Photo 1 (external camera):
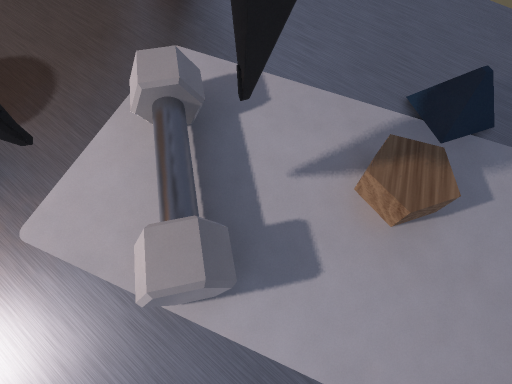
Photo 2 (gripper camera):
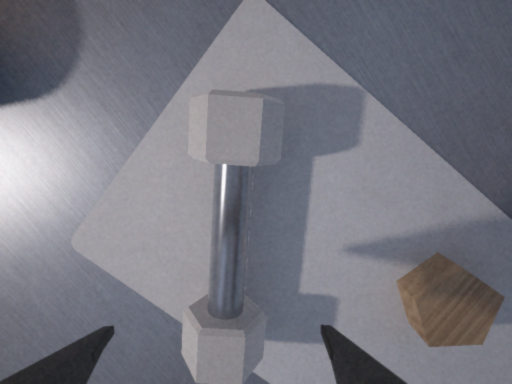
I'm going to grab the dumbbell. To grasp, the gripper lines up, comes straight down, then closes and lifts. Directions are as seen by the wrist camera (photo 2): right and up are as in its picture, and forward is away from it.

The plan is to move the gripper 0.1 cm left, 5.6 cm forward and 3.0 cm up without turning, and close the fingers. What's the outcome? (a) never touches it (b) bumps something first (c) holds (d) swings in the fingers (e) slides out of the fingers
e
